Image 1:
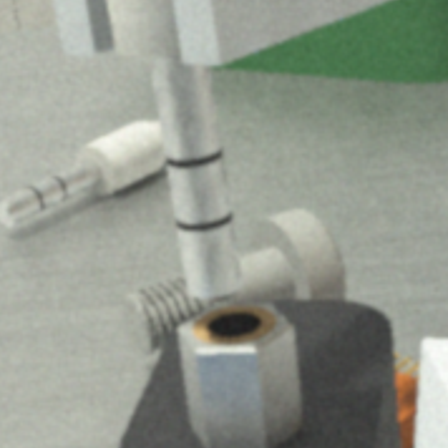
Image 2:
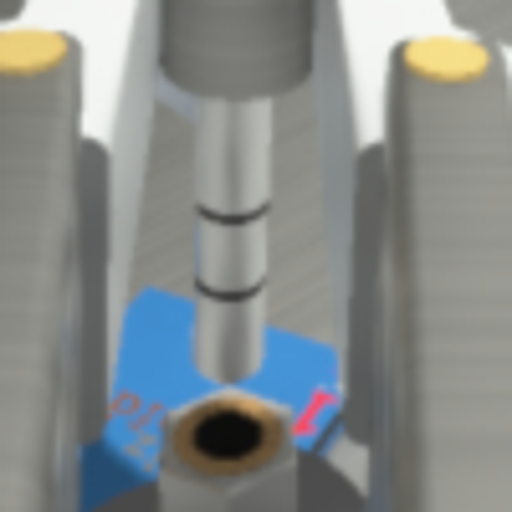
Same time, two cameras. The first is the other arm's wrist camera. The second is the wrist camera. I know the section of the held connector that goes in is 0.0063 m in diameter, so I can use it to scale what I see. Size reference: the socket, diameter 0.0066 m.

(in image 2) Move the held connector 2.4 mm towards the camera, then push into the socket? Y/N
No. Tilt the held connector's top 3° left, pivoting on its tip. Then make that move, and guide it straight in.
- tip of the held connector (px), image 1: [216, 294]
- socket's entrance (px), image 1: [234, 324]
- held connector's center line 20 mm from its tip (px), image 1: [190, 128]
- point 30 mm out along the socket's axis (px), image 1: [205, 81]
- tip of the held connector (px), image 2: [227, 367]
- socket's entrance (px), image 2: [228, 435]
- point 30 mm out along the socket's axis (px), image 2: [218, 129]
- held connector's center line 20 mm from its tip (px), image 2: [233, 168]
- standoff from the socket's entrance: 5.1 mm
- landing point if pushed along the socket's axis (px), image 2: [228, 416]
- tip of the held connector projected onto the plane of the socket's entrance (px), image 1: [221, 333]
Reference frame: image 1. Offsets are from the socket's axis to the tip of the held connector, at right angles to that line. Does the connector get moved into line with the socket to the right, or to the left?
right
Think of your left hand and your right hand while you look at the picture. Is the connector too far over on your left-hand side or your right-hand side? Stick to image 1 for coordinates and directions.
It's too far over on the left-hand side.
